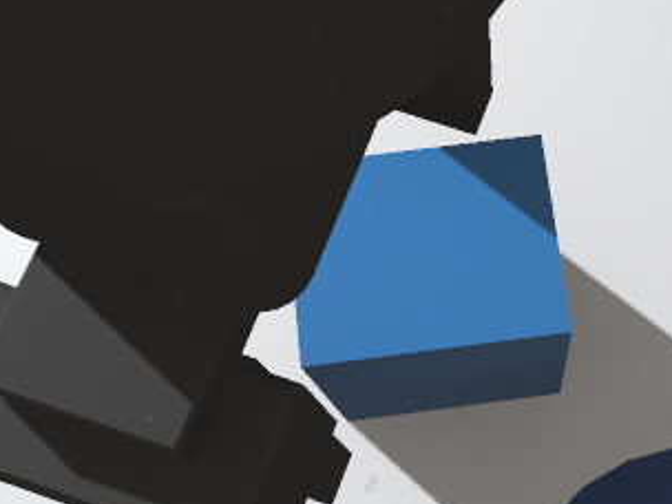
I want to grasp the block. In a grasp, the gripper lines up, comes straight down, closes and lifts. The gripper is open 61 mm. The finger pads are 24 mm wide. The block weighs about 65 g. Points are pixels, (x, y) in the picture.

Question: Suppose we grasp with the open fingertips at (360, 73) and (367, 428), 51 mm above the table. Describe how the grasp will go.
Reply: The fingers miss it, and close on air.
